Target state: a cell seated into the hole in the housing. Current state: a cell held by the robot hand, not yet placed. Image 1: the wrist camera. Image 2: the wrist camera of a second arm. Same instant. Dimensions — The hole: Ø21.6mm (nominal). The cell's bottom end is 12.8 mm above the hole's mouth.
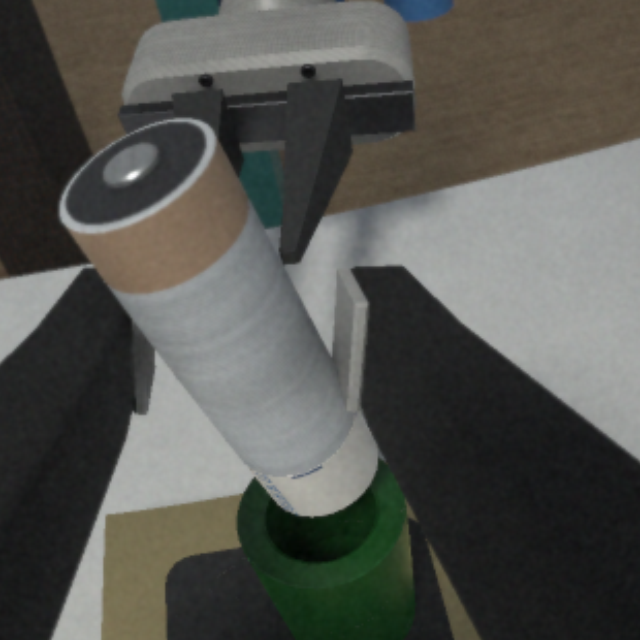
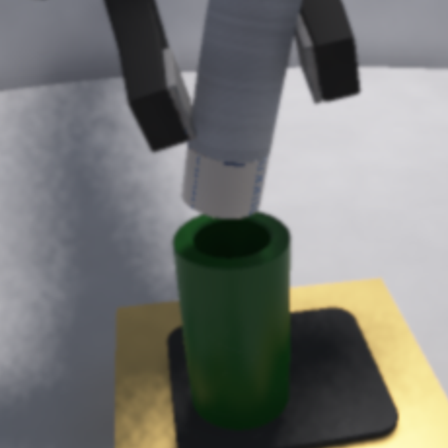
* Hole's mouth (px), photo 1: [319, 511]

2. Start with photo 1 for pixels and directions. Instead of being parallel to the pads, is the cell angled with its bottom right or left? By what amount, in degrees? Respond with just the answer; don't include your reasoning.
Right, 24.3°
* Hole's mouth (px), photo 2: [231, 235]

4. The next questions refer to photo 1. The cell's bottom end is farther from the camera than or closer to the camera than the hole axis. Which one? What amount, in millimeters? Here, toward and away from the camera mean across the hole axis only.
Farther, 2.1 mm

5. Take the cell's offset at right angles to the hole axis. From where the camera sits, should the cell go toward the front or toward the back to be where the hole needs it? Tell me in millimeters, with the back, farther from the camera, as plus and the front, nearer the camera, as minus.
-2.1 mm
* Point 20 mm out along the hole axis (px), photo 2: [229, 170]

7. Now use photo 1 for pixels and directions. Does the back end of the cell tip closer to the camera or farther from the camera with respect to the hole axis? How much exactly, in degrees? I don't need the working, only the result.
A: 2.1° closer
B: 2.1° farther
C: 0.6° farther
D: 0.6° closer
B

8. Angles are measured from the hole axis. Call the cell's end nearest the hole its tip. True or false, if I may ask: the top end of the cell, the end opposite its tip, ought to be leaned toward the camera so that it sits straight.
True
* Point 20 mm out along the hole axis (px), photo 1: [303, 459]

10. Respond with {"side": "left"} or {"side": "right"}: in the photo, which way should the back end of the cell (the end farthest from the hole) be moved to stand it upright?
{"side": "right"}

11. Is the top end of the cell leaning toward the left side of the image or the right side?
Left side
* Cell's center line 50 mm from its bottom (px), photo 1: [204, 284]
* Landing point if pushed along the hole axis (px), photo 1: [331, 498]
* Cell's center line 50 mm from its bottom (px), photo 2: [252, 11]
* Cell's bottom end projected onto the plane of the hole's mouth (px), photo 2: [223, 241]
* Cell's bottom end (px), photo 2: [221, 199]
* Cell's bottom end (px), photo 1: [322, 466]

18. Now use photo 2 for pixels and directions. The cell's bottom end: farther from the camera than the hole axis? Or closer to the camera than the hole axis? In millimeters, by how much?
Closer, 2.5 mm
